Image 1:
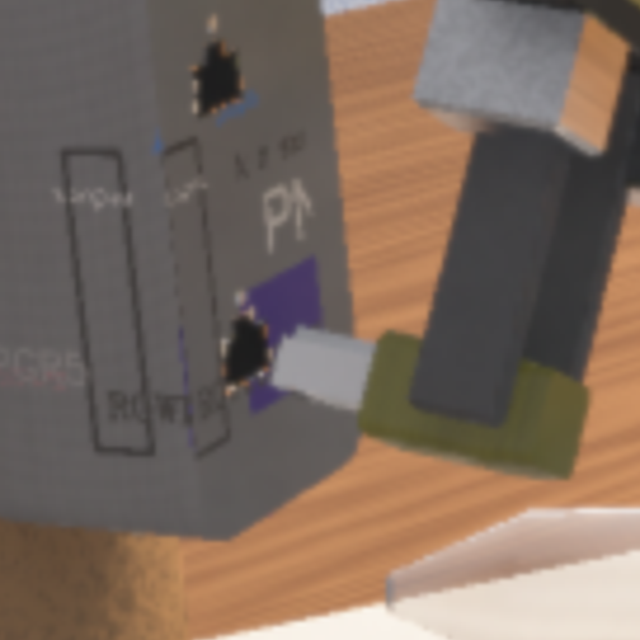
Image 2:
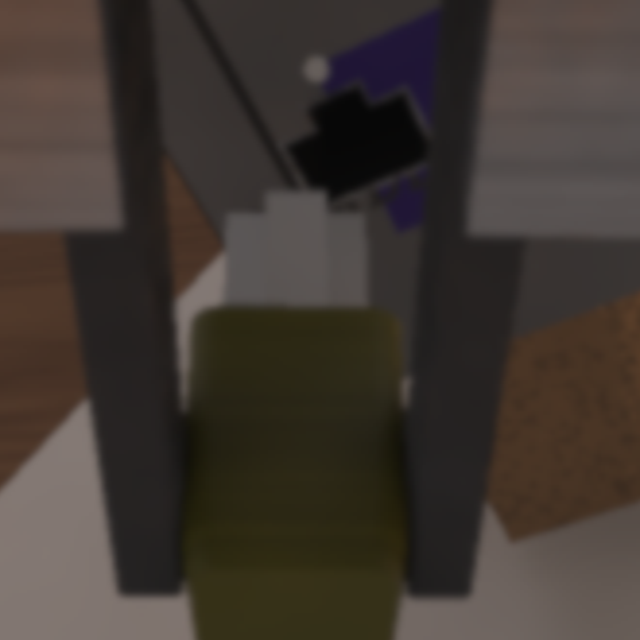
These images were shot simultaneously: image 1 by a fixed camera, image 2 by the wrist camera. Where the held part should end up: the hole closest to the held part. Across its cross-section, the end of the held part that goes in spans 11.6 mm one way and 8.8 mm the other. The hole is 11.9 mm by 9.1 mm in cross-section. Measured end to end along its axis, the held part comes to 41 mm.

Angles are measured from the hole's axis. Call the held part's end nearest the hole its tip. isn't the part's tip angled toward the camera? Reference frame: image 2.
yes

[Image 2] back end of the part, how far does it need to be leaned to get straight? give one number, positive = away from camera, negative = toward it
-7°

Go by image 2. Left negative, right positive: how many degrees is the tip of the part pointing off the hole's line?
-4°

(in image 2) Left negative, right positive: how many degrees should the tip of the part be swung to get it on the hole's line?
4°

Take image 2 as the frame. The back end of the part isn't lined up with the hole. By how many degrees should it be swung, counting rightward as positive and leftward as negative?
-4°

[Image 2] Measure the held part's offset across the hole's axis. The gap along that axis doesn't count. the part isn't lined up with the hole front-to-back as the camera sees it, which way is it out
back, away from the camera

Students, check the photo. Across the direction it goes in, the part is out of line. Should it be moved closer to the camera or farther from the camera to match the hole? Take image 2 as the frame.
Closer

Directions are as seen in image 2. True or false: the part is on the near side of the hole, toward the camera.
False

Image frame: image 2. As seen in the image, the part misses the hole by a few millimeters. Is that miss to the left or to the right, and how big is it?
To the left, 5 mm

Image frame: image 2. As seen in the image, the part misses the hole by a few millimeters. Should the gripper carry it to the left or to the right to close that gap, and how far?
To the right, 5 mm

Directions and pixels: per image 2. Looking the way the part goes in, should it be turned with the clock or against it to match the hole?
Against it
